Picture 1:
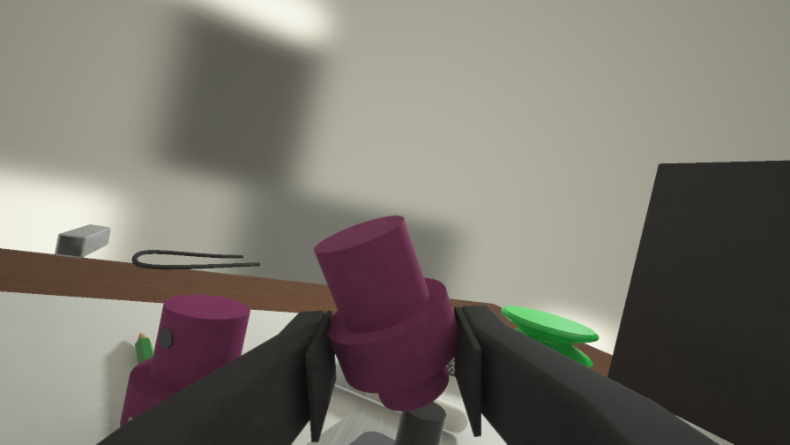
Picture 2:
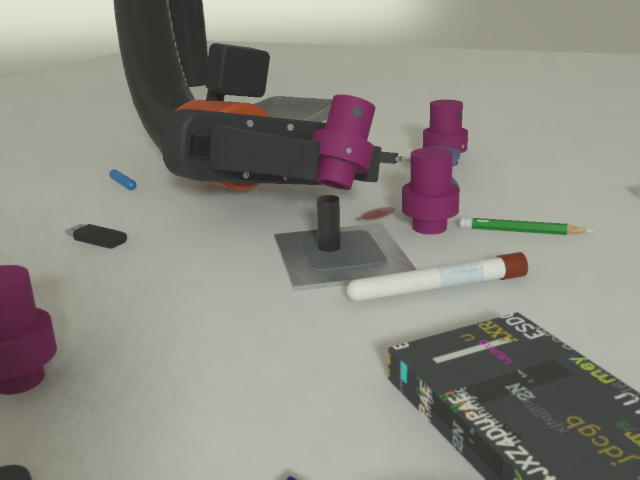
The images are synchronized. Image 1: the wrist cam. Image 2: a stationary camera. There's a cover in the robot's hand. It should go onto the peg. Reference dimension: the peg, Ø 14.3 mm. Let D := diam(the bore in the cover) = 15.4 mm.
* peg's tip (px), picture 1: (424, 408)
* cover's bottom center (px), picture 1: (414, 384)
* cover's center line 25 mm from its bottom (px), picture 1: (389, 316)
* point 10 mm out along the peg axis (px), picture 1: (431, 379)
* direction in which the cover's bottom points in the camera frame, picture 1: [0.31, 0.92, 0.23]
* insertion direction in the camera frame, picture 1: [-0.21, 0.98, 0.03]
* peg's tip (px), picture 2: (327, 198)
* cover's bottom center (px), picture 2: (332, 184)
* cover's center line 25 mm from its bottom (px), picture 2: (343, 145)
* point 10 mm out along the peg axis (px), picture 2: (327, 183)
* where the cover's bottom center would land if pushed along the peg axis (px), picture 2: (333, 196)
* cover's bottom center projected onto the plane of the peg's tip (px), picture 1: (409, 407)
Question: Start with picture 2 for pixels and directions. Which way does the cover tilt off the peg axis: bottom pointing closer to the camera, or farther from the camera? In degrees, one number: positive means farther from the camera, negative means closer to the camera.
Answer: -29
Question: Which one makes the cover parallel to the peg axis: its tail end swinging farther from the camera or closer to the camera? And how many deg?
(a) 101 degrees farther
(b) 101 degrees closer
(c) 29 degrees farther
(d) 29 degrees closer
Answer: d
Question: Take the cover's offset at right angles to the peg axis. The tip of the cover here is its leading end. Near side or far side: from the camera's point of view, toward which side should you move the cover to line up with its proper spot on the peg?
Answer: Near side
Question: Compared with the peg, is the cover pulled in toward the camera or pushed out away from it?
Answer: Pushed out
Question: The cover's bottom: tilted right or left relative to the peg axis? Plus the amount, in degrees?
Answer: 16 degrees left
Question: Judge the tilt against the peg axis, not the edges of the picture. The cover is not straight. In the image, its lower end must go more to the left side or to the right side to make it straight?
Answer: right
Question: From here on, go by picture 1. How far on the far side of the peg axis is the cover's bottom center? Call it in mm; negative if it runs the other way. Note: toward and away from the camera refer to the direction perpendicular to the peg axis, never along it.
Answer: -3
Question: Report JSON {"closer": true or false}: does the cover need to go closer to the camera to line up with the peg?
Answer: {"closer": false}
